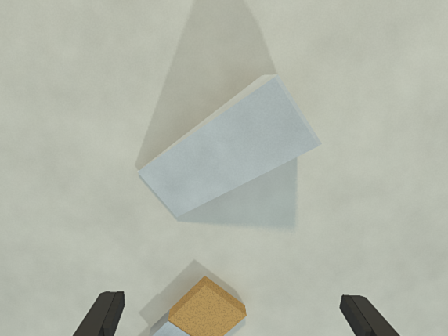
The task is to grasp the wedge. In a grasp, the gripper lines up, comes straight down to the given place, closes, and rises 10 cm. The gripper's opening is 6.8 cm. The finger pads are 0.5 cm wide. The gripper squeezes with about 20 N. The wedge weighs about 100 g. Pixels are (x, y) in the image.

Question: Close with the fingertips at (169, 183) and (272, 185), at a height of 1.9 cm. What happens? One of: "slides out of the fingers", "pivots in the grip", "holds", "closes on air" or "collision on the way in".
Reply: slides out of the fingers
